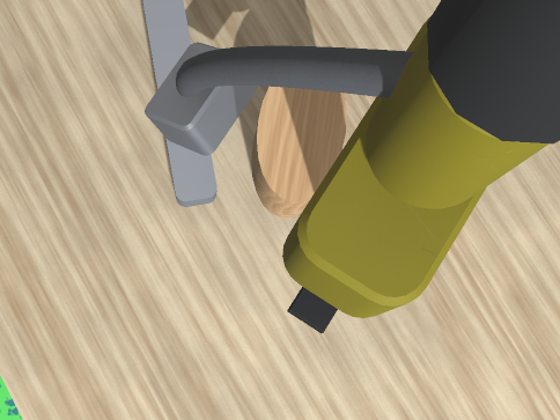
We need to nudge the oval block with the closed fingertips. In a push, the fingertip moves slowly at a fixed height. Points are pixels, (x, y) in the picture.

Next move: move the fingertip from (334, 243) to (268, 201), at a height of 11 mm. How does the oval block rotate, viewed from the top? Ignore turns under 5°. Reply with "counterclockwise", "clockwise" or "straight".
clockwise
